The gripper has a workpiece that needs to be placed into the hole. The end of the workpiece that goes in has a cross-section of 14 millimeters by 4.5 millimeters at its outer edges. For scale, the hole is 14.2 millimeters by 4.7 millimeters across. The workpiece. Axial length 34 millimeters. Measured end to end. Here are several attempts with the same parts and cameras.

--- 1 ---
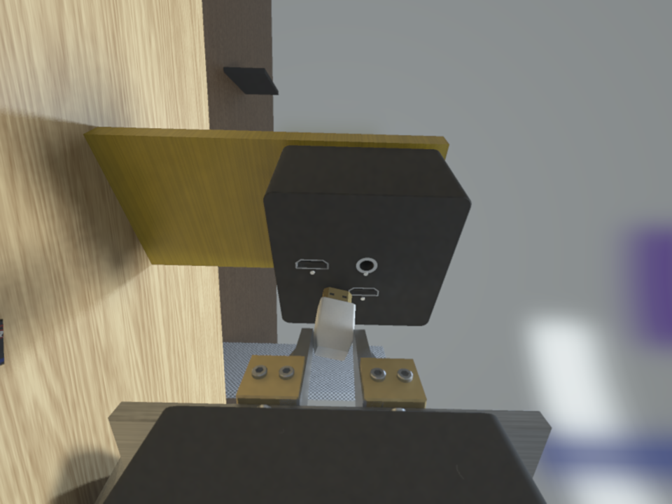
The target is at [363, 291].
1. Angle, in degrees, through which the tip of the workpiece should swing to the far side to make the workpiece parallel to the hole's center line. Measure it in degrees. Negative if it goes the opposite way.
-0.5

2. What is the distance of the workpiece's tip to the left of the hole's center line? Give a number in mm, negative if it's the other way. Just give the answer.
13

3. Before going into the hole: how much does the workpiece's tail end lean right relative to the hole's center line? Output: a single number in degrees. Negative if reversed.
-4.0

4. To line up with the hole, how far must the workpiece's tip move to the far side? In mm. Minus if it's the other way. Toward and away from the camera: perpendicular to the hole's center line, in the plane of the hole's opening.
2

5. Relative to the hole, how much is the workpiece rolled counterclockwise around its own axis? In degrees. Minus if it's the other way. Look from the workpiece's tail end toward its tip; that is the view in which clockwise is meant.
-12.4

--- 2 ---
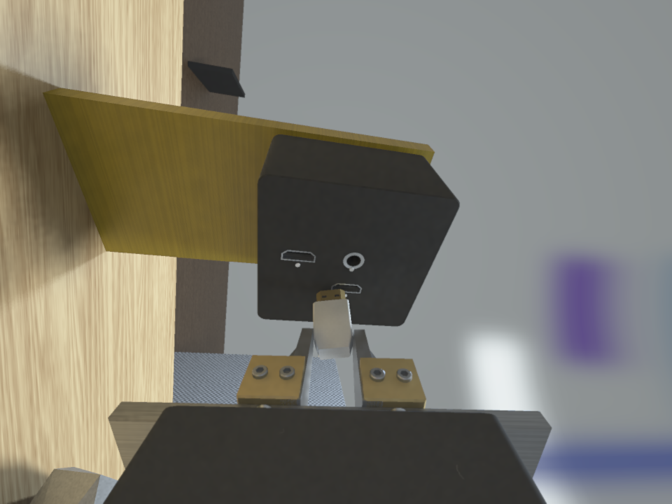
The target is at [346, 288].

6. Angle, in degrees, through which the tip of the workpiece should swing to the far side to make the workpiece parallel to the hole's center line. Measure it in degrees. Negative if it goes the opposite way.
0.0

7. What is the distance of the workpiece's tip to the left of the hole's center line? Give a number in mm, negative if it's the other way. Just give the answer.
8

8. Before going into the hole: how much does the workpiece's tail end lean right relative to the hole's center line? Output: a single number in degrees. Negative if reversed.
0.0

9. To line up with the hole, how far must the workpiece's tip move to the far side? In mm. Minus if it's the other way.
-1

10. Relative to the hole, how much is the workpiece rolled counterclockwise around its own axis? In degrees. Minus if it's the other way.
13.8

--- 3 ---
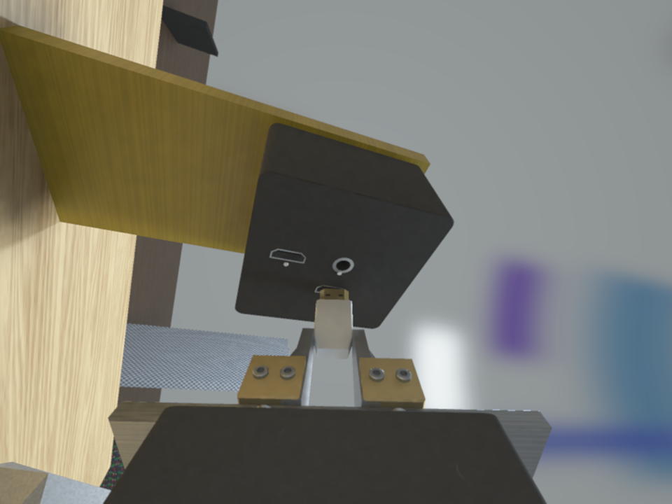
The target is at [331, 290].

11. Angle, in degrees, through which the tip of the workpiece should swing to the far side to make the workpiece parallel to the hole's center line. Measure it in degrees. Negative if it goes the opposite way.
-2.4

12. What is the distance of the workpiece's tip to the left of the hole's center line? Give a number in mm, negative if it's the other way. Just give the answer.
-2

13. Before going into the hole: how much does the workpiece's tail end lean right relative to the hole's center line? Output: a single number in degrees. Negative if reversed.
-5.9

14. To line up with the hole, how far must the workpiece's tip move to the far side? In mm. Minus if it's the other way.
0

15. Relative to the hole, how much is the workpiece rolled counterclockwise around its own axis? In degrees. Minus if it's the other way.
17.5

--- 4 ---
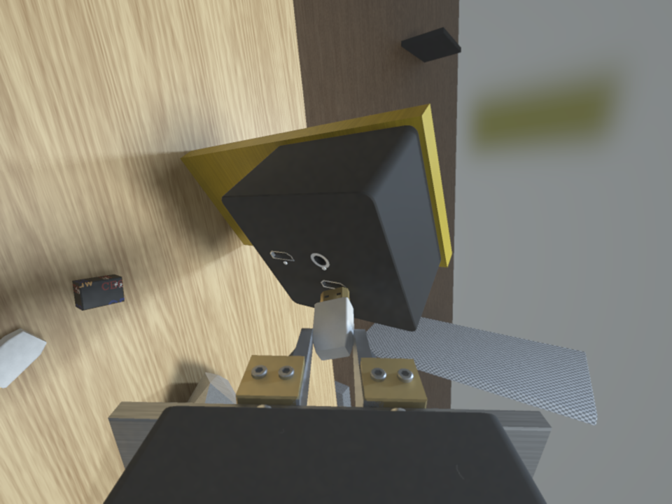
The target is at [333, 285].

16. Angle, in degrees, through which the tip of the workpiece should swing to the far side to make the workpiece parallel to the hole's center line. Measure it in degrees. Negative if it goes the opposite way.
-18.7

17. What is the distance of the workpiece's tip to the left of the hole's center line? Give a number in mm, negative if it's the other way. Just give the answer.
-2

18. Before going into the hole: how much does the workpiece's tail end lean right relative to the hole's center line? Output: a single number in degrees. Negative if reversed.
21.2

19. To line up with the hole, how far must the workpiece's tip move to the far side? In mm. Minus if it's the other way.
1

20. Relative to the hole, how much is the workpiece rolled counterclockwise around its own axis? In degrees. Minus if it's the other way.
-1.1

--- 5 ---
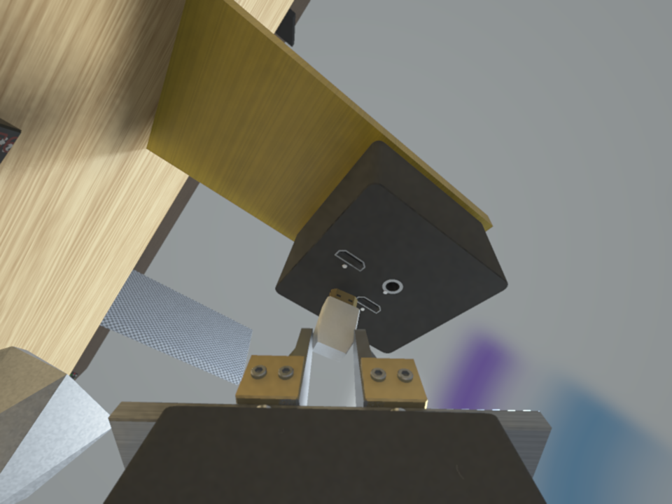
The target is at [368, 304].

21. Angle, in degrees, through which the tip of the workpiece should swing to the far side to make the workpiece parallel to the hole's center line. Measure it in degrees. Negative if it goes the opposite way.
-2.9

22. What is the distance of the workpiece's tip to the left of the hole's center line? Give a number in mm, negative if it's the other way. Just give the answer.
13

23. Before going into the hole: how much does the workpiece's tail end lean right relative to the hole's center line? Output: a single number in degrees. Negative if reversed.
-4.3

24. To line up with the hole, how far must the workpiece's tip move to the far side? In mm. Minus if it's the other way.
9

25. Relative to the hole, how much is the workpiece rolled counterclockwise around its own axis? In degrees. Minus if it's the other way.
15.2
